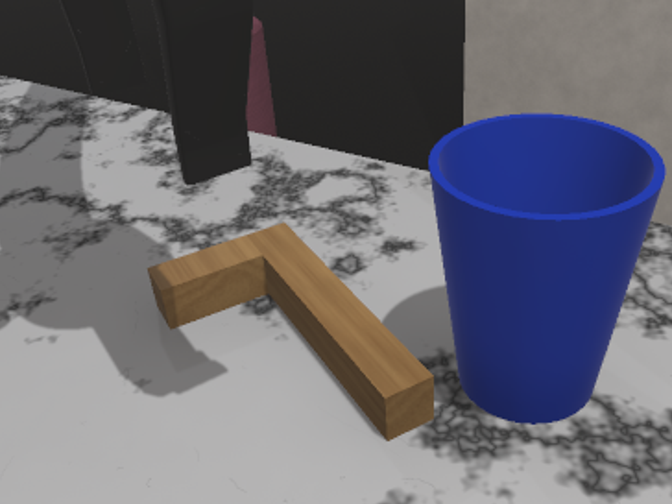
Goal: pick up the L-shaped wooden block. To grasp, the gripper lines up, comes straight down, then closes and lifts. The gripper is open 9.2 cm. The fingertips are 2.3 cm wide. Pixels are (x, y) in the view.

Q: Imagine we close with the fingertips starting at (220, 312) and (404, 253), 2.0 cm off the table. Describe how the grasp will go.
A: It's held firmly, and lifts cleanly.
